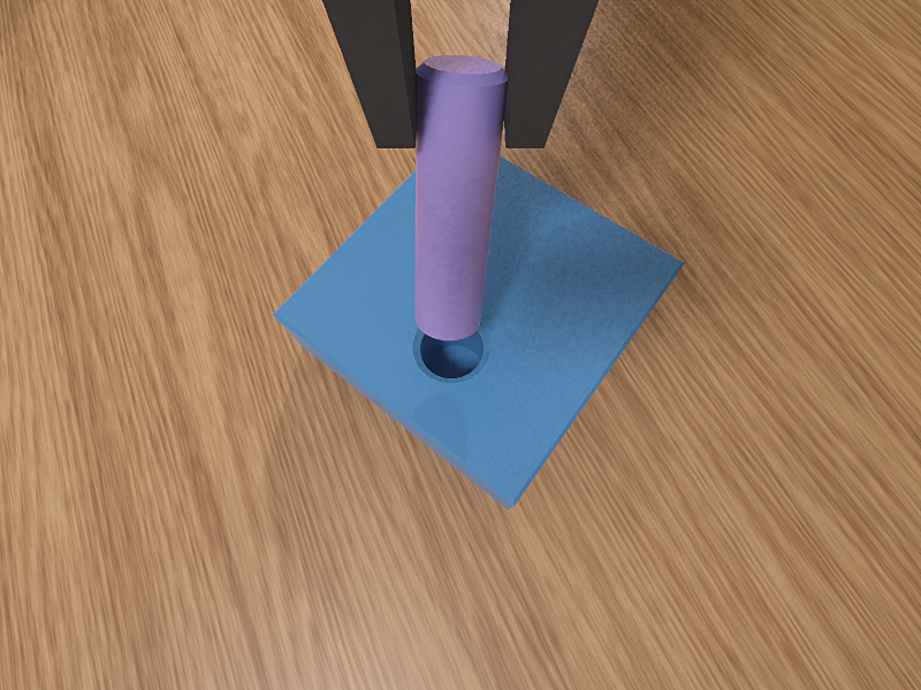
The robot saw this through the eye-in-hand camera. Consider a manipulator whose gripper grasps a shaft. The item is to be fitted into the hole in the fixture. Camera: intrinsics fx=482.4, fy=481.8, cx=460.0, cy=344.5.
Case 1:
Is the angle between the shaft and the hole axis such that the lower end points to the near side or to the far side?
near side

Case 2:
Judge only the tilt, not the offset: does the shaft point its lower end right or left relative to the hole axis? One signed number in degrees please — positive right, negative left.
-9

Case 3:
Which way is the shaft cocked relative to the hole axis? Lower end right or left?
left

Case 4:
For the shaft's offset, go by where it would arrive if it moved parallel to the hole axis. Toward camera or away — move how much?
1.4 mm toward the camera.

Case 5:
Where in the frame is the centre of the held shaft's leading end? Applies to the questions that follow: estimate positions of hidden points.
[447, 323]

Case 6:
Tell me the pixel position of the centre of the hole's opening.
[451, 345]

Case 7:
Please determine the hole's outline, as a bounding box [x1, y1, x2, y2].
[419, 316, 483, 376]

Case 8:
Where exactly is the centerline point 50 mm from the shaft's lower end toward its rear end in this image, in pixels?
[460, 109]

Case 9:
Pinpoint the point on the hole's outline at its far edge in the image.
[447, 316]

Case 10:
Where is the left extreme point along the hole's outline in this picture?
[419, 350]

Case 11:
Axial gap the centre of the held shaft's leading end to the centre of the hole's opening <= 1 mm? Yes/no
no

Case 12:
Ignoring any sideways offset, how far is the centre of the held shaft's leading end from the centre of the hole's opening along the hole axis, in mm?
12.2 mm

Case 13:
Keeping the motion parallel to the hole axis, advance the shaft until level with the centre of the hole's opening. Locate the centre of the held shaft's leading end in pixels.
[450, 341]
